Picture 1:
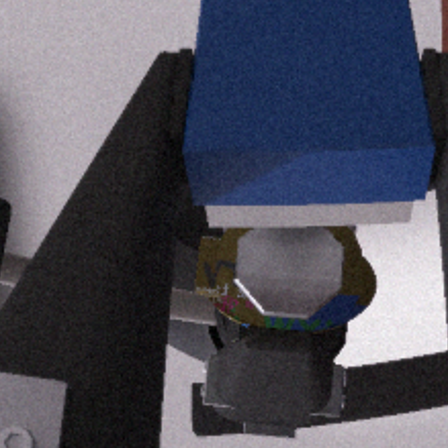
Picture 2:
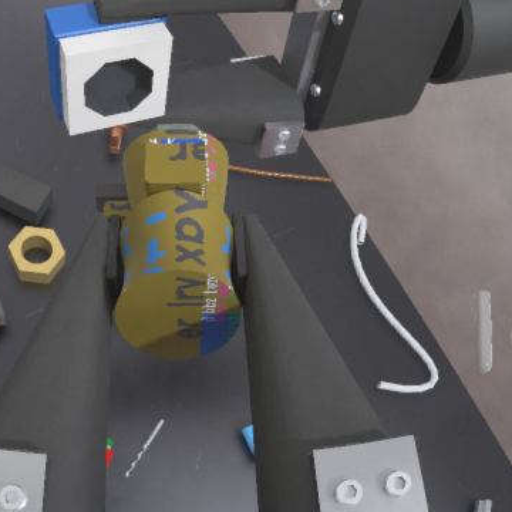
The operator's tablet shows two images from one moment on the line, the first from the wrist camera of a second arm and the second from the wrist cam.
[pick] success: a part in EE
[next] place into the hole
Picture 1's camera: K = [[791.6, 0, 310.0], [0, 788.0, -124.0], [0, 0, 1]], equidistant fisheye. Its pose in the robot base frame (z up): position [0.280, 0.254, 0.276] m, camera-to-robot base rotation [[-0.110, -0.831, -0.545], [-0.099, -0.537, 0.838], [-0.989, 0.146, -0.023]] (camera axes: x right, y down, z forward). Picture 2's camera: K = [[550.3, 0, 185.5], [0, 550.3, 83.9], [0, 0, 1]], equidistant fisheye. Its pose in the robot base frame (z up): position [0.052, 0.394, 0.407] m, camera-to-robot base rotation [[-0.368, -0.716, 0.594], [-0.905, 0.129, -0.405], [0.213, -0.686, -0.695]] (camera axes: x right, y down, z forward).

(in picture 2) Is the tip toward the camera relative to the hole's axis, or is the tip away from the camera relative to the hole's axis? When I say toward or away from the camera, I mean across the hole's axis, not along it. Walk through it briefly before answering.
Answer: Picture 2: tip at [175, 152], hole at [119, 88]
Picture 1: tip at [290, 264], hole at [307, 149]
Let g be the gap along the axis, d the offset away from picture 2's camera, and s the offset to the right in picture 2
s ≈ 6.5 mm
In picture 2 it looks 22.7 mm out along the axis: 0.71 g + 0.7 d - 0.02 s = 22.7
In picture 1 it looks -3.8 mm across the axis (right is positive): 0.94 d - 0.35 s = -3.8
Solving: g = 33.8 mm, d = -1.6 mm
=> Toward
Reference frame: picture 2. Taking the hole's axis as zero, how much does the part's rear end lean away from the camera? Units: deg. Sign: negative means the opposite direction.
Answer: -10
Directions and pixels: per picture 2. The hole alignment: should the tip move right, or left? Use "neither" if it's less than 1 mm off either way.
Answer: Left
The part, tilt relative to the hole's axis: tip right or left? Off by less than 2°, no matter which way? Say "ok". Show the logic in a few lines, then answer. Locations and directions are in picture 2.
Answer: Tip at [175, 152]
50 mm back along its center line: [178, 315]
If it were straight, that would be at [258, 305]
The difference has a component of 74.4 px left
At about 4.46 px/mm, that's 74.4 / 4.46 = 16.7 mm
Its rear end leans asin(16.7 / 50) = 20° that way, so its tip points right
=> Right
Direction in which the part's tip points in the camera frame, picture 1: [0.04, -0.58, -0.81]
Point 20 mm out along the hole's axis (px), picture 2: [139, 131]
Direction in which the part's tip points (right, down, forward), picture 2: [-0.02, -0.63, 0.77]
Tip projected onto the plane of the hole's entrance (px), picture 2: [135, 75]
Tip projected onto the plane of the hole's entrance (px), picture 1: [286, 173]
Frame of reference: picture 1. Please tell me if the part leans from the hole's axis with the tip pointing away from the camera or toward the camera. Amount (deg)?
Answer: Toward, 22°
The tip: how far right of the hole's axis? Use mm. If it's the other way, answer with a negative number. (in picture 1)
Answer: -4.0
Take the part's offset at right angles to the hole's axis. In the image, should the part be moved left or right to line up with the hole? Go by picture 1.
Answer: Right
